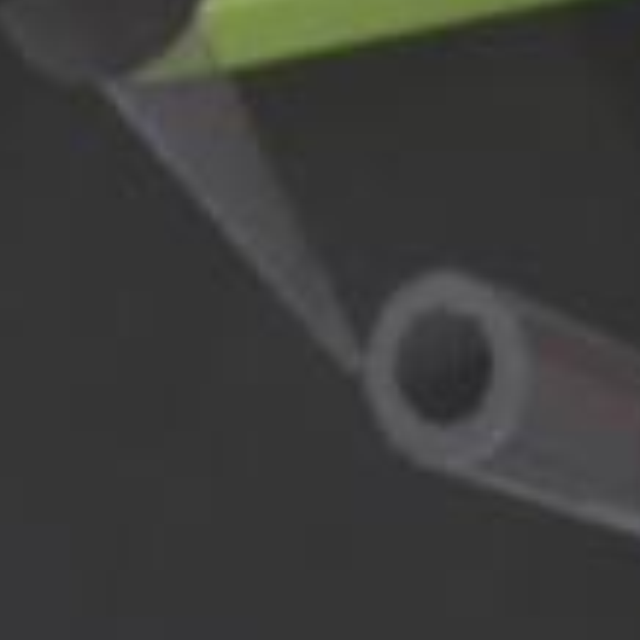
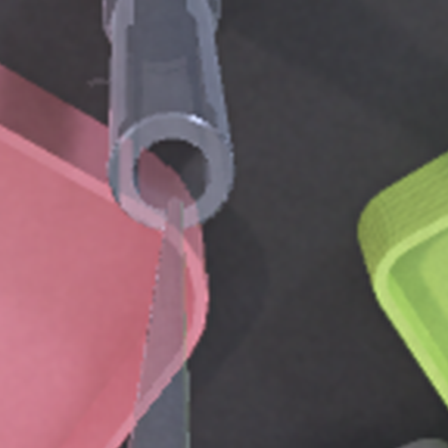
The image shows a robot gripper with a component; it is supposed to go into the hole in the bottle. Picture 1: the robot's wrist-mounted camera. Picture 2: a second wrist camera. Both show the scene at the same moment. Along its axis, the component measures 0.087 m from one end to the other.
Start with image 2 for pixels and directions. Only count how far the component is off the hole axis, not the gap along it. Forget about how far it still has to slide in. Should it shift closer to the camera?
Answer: No

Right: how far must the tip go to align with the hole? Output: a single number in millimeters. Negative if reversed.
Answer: -0.3

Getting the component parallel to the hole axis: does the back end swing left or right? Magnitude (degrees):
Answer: 6 degrees right

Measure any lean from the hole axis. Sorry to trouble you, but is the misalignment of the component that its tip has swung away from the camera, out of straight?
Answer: No

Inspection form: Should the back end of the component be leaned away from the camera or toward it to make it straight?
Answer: The back end should be leaned 19° toward the camera.

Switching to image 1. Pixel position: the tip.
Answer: (353, 361)

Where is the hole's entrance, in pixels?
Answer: (443, 365)

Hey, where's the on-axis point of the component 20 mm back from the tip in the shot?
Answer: (263, 224)

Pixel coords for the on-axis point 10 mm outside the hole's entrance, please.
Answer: (372, 337)

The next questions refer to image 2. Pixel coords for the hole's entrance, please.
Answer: (171, 175)

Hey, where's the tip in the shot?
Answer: (175, 202)

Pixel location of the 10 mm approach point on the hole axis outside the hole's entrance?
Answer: (174, 218)

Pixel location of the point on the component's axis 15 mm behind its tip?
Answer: (167, 319)

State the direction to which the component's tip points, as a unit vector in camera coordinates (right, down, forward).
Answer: [0.07, -0.87, 0.48]

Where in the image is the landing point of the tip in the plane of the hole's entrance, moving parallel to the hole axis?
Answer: (172, 157)

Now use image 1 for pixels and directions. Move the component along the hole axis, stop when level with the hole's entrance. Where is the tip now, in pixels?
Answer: (429, 389)

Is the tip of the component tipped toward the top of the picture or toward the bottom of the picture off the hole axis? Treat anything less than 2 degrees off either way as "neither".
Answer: Down

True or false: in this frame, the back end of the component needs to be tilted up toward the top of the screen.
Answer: False
